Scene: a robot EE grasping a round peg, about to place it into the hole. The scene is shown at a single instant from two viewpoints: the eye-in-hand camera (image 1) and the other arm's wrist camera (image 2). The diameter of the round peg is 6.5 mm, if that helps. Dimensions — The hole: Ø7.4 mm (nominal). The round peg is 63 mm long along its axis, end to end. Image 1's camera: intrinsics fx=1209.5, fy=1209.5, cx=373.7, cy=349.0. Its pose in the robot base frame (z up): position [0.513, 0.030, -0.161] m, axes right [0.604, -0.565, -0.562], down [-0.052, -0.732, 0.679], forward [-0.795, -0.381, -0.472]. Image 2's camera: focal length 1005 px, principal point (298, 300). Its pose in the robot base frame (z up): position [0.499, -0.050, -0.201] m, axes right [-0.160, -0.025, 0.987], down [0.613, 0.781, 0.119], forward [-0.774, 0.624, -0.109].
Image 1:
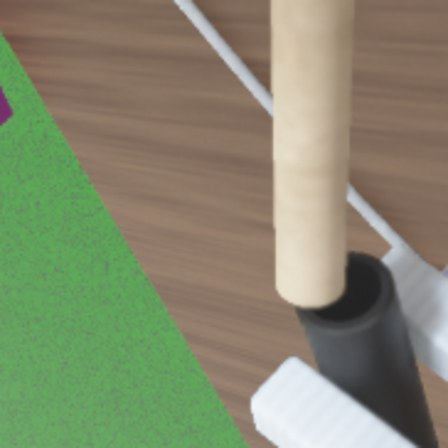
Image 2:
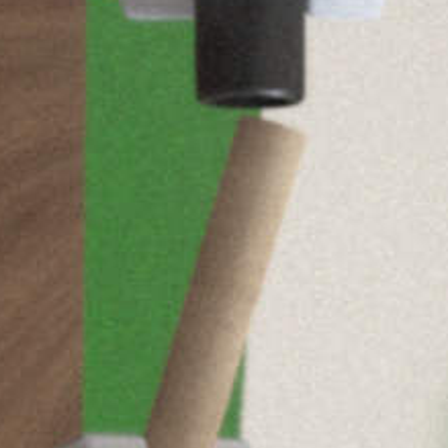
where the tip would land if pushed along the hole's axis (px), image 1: (314, 295)
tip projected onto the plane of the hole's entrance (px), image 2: (273, 105)
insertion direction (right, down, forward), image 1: [0.17, 0.55, 0.82]
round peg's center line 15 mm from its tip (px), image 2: (226, 284)
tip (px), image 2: (273, 126)
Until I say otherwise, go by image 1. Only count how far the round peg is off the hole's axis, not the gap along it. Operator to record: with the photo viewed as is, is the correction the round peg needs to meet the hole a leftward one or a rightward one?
Rightward
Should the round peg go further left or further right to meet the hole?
right
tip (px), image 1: (310, 283)
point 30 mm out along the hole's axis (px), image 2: (251, 436)
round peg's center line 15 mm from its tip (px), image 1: (311, 152)
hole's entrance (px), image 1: (343, 290)
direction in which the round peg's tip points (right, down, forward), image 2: [0.29, -0.96, -0.01]
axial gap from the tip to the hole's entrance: 1.9 mm
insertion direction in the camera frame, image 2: [0.00, -1.00, -0.05]
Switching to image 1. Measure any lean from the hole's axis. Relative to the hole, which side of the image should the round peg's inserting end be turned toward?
Right
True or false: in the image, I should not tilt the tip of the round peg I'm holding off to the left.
True
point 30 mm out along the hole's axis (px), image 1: (266, 56)
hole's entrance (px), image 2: (250, 102)
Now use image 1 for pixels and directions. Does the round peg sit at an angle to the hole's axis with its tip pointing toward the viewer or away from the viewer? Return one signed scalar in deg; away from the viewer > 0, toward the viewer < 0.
-8
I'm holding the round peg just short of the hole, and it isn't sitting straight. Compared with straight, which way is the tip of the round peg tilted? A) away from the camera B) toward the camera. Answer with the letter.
B
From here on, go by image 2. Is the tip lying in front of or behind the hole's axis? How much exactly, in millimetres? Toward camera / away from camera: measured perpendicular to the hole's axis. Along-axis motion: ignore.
1.9 mm behind
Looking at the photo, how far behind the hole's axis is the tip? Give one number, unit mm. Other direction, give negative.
1.9
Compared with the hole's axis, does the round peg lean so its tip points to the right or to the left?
right
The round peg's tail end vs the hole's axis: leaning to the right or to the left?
left
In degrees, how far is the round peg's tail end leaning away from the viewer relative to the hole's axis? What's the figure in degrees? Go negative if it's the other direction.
-1
